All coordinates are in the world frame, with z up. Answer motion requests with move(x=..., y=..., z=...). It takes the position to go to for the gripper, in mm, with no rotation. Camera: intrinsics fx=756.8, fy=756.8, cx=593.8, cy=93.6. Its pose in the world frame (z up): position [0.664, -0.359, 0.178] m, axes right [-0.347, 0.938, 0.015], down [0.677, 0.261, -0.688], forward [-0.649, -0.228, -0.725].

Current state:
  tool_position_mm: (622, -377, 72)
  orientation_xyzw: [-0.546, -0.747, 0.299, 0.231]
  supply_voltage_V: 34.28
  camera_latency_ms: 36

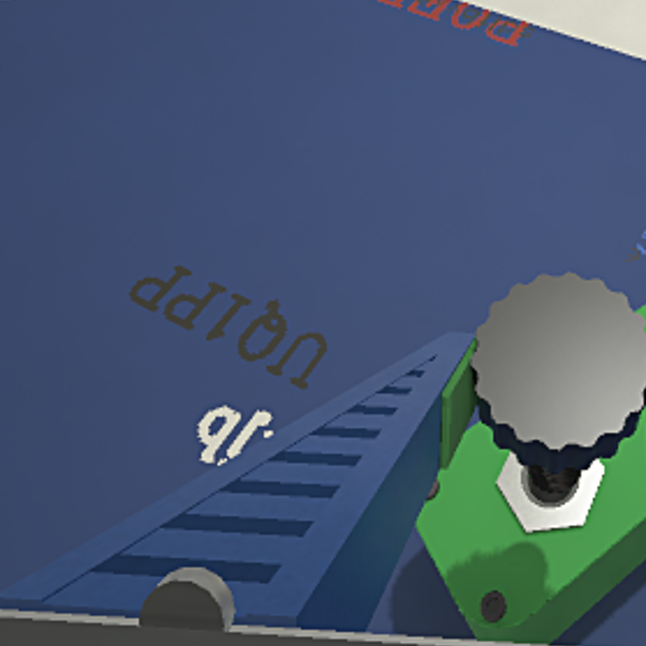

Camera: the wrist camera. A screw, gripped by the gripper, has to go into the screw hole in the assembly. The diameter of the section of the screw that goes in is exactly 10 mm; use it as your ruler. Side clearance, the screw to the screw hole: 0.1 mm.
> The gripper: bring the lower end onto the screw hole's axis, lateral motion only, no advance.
move(x=615, y=-382, z=72)
